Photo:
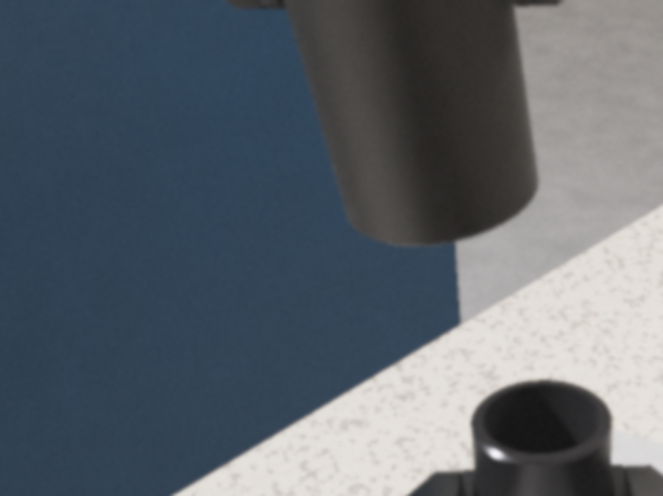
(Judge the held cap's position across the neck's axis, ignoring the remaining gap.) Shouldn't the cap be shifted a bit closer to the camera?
Yes
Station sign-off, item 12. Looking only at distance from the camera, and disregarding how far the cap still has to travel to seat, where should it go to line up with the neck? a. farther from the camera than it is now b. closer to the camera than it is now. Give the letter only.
b
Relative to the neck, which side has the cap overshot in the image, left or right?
Left
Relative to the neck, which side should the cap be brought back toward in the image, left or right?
Right
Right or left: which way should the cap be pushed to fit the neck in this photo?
It should be pushed to the right.
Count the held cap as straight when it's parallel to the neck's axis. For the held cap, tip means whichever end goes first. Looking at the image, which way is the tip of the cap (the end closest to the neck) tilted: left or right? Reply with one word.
right
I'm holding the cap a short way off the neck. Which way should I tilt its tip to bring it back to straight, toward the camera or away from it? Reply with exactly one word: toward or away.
toward
